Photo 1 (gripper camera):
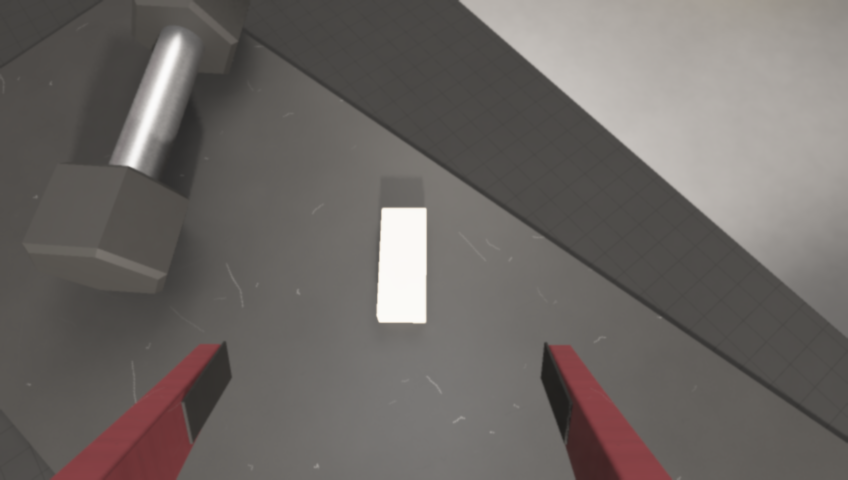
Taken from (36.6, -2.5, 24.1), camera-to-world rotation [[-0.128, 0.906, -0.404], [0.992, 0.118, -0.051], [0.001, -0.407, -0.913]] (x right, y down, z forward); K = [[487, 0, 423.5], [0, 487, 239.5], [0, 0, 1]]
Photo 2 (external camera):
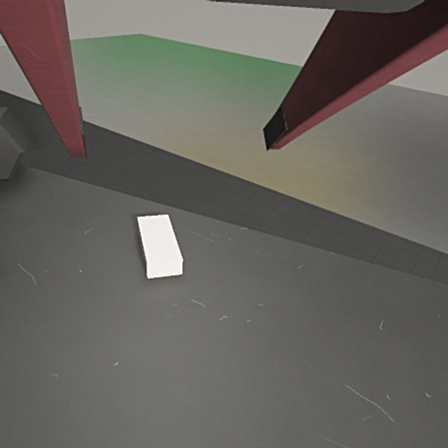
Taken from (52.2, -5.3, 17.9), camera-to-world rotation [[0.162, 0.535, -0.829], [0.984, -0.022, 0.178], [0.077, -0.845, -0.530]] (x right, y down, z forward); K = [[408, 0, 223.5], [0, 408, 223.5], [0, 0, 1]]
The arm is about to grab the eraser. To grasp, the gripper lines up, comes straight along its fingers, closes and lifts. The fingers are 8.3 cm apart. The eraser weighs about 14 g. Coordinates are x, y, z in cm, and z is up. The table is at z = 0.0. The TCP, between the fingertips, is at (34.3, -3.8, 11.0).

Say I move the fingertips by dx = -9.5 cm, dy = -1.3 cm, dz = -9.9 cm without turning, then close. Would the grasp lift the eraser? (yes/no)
yes

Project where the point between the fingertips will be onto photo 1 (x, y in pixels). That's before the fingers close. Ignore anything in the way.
(403, 211)

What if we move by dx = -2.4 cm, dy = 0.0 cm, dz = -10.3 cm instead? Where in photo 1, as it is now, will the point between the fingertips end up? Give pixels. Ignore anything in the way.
(408, 349)

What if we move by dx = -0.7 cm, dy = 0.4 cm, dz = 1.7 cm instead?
(402, 321)
